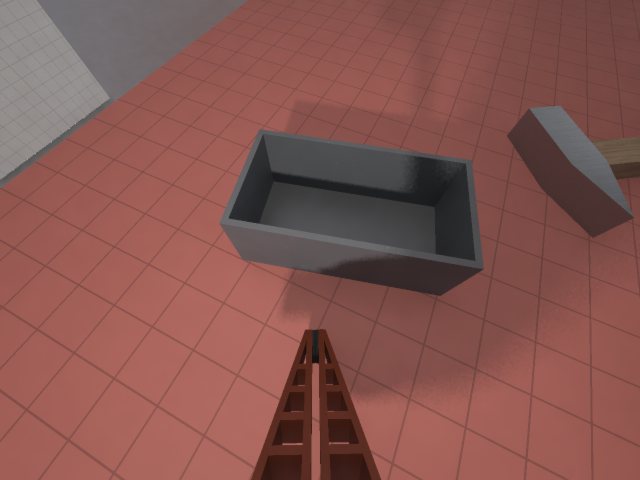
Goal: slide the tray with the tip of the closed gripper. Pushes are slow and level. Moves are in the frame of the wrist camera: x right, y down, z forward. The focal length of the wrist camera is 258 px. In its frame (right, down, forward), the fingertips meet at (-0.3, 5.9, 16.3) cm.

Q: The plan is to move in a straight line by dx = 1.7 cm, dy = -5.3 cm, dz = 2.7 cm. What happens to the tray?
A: It slides along with almost no turn.

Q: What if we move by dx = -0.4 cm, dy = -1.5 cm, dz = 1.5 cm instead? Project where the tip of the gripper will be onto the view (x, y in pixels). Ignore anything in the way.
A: (309, 303)

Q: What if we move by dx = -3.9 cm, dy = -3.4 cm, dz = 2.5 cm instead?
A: (262, 274)
